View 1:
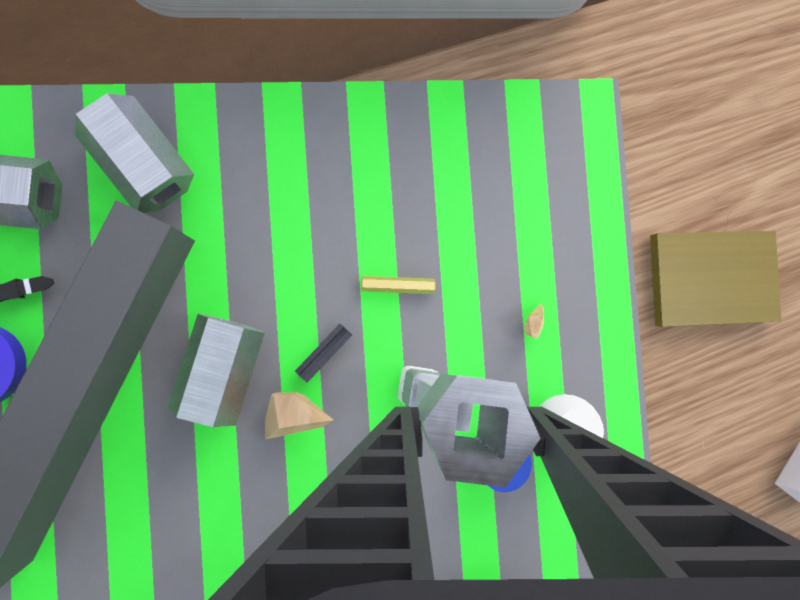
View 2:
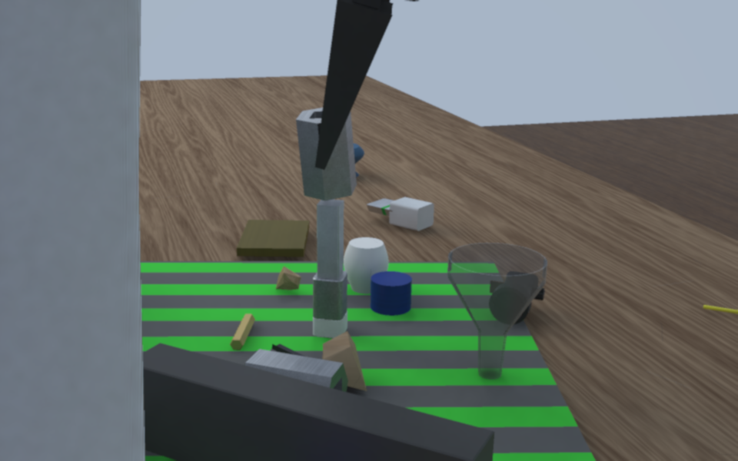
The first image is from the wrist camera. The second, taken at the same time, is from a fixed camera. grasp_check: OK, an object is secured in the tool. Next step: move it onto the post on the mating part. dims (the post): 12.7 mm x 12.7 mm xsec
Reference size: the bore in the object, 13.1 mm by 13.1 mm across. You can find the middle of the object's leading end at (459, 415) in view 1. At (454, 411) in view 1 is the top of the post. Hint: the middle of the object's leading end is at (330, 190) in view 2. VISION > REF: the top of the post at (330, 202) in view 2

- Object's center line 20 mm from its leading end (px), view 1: (467, 421)
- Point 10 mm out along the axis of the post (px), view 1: (461, 416)
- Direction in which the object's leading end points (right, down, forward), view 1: [-0.02, 0.12, 0.99]
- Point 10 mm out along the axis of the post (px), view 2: (330, 185)
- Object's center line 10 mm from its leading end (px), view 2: (329, 173)
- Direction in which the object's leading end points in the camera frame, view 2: [0.07, 0.91, 0.41]
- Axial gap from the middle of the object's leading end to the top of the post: 6.8 mm
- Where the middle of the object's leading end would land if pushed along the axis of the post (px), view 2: (330, 202)
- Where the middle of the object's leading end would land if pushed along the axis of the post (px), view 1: (454, 412)
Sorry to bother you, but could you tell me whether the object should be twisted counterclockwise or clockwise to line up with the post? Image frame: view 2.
Clockwise
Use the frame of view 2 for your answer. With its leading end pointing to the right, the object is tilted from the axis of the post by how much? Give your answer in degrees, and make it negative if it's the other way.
5
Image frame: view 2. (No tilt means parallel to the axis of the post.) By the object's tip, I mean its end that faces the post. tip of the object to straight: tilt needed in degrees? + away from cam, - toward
-6°
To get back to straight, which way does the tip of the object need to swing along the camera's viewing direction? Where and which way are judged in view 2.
Toward the camera
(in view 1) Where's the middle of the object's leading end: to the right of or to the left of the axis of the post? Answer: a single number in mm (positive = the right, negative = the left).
0.0
